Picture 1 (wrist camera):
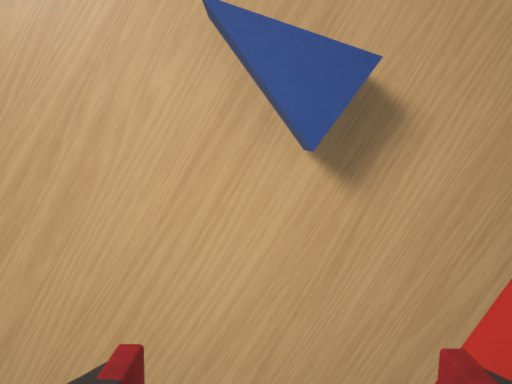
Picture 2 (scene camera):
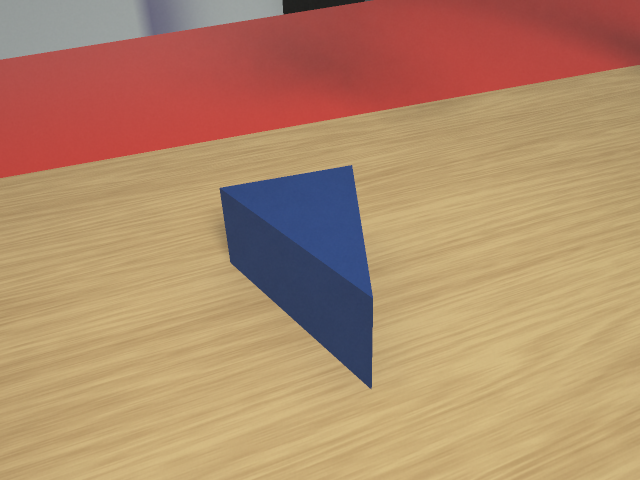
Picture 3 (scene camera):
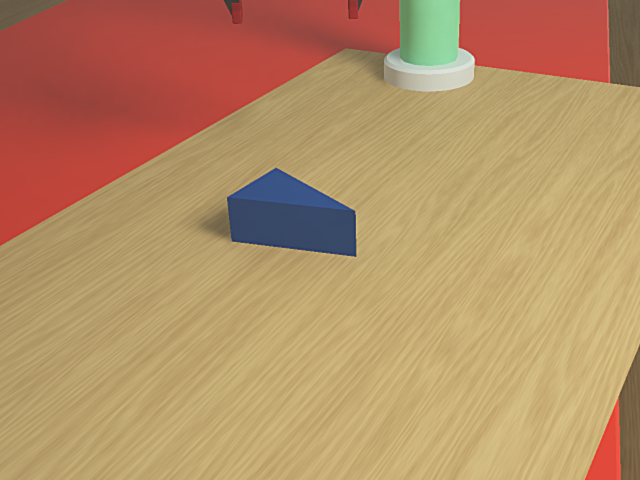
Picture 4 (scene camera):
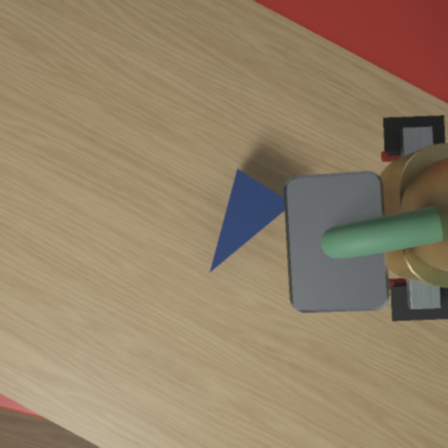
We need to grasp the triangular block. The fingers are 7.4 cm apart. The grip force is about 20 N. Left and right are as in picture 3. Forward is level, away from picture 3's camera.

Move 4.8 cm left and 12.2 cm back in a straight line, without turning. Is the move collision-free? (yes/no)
yes
